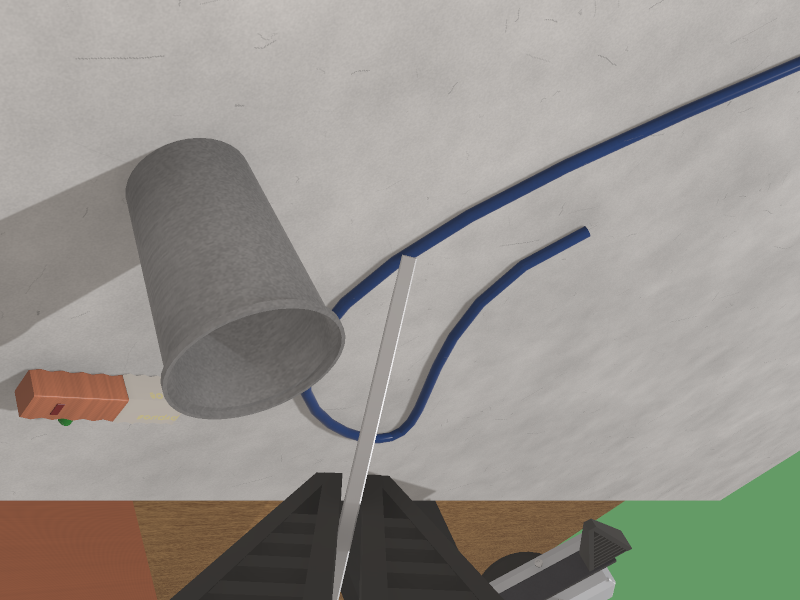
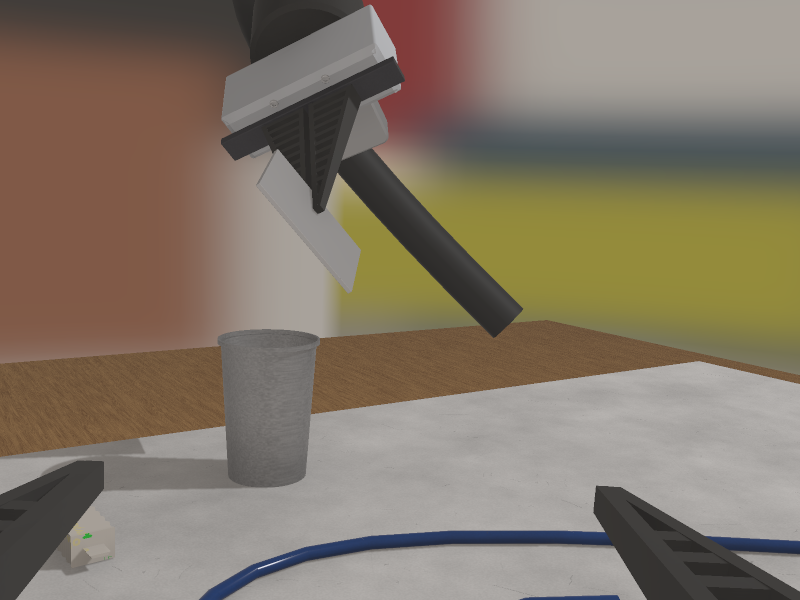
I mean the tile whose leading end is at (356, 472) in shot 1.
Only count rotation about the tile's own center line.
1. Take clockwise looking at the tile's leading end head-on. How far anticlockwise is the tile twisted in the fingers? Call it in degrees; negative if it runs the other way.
10.1
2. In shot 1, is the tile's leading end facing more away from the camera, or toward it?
Away
